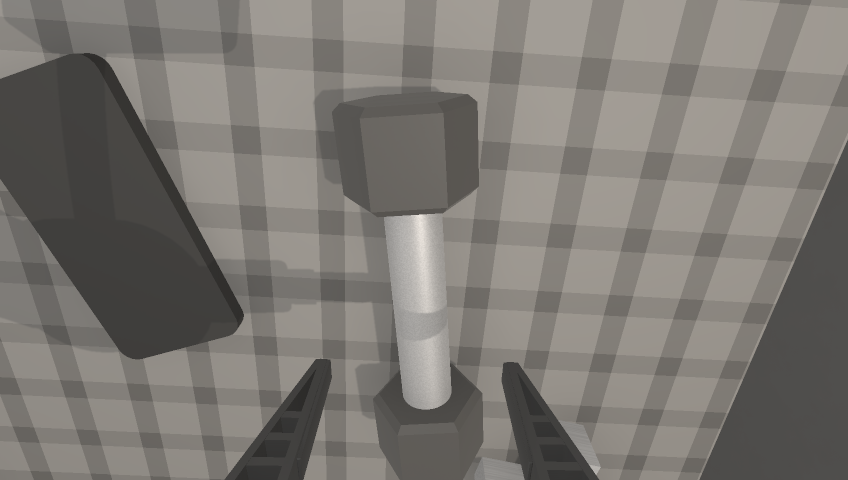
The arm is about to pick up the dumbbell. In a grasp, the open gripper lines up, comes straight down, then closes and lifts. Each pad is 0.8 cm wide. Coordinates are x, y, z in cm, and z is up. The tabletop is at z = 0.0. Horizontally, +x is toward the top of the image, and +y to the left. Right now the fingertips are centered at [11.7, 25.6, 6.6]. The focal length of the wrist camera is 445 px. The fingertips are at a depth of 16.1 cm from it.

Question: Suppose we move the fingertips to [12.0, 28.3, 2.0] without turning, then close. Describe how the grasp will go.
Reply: A finger hits the dumbbell on the way in.

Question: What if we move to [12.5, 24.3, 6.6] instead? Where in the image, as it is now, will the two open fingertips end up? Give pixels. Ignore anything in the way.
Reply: [366, 349] and [540, 352]

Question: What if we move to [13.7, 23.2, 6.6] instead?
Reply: [398, 321] and [577, 324]

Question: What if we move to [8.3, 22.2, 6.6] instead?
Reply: [425, 437] and [582, 439]

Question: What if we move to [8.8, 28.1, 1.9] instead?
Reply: [302, 351] and [430, 353]

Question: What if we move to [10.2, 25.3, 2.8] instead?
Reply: [357, 340] and [493, 343]

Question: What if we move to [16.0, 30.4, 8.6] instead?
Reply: [138, 293] and [357, 297]

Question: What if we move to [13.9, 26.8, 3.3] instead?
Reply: [313, 271] and [464, 274]

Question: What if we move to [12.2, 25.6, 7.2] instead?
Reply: [327, 368] and [505, 372]
